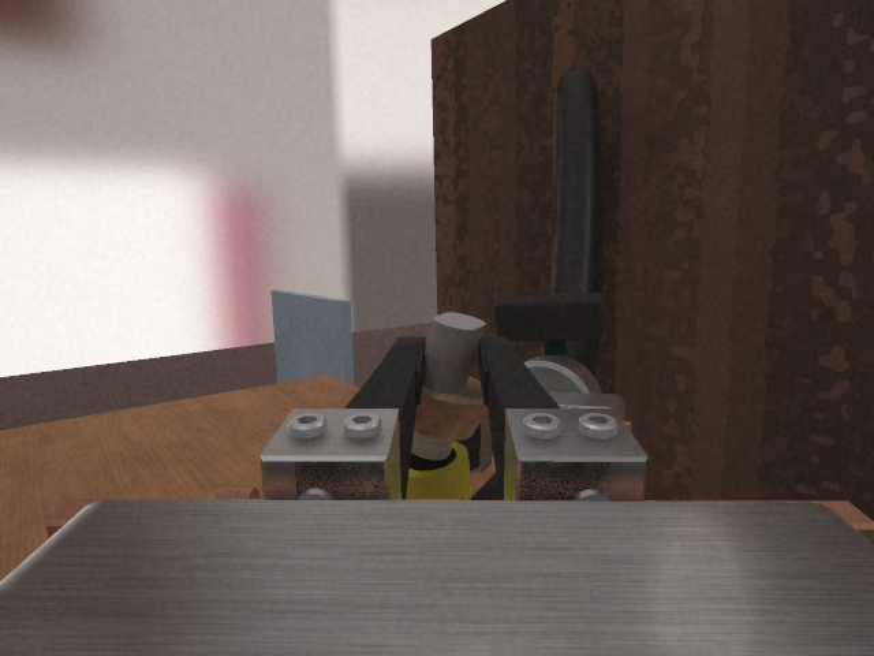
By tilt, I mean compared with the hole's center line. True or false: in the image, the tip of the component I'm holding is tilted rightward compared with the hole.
False
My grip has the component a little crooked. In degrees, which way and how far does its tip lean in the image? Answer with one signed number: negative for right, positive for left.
20.1°
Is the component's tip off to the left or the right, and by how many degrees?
The left, 20.1°
